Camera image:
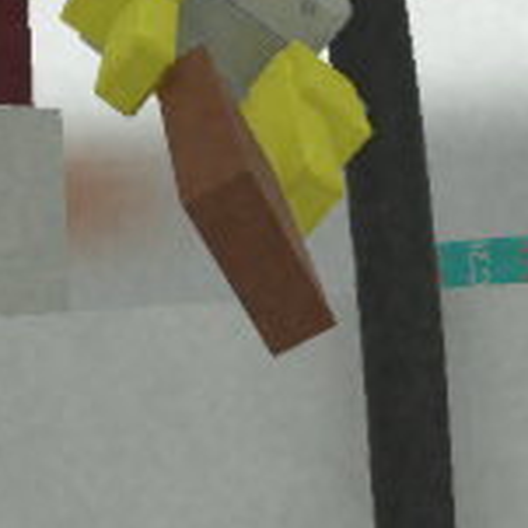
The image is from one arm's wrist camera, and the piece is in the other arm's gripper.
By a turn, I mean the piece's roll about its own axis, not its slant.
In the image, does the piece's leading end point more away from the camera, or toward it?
Toward
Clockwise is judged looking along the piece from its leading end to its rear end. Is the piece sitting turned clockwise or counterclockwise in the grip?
Clockwise
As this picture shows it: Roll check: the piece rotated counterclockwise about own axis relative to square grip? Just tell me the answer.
No
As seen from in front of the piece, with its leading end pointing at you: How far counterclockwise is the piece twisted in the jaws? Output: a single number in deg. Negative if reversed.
-23
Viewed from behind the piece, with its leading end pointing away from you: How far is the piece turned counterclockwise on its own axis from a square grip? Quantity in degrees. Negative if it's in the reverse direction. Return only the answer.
23
